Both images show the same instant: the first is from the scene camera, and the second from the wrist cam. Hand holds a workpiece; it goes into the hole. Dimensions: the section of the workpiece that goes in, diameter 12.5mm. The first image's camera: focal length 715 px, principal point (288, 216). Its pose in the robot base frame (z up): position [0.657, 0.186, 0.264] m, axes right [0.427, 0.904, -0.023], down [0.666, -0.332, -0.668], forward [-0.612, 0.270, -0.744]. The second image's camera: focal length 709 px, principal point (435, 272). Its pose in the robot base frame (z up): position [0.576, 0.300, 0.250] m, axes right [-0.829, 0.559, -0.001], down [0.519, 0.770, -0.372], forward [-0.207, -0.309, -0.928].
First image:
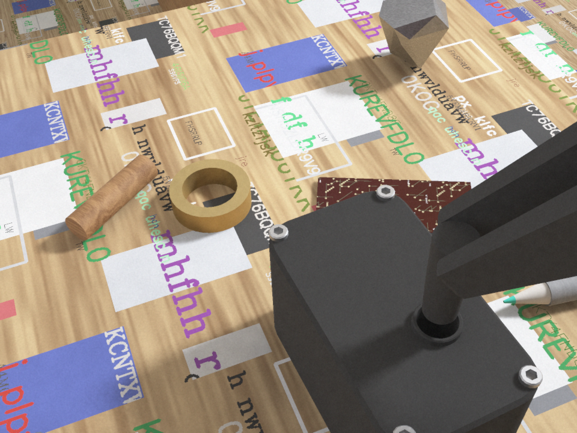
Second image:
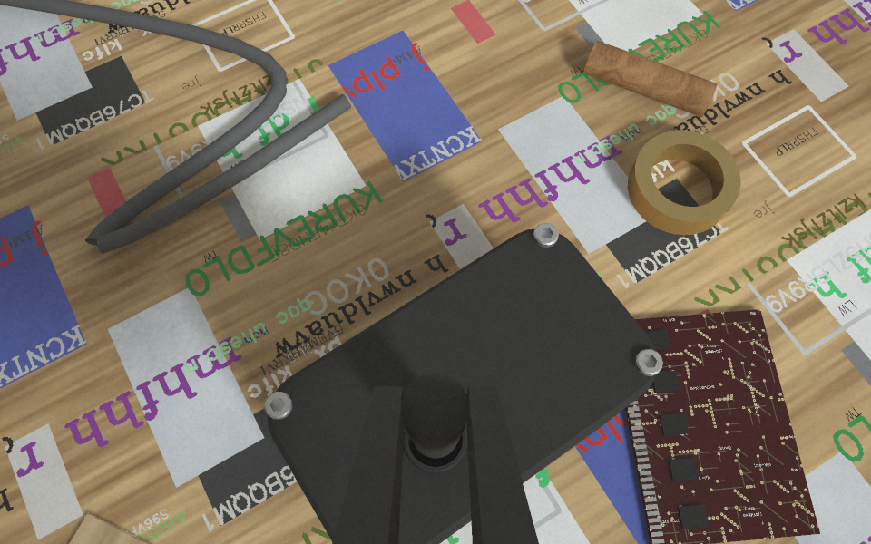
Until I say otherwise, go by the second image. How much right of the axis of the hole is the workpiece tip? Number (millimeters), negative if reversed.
0
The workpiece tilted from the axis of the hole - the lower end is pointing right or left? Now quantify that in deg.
0°
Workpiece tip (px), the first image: (439, 309)
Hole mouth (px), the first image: (437, 320)
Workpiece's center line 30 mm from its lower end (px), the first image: (454, 247)
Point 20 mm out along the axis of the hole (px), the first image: (446, 281)
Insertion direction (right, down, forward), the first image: [0.02, 0.67, 0.74]
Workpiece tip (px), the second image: (435, 434)
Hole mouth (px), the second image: (435, 438)
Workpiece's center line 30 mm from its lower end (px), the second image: (435, 410)
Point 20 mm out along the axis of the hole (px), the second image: (435, 424)
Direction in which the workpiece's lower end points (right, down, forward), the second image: [0.00, 0.37, 0.93]
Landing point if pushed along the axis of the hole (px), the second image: (435, 438)
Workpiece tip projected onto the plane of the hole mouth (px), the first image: (437, 320)
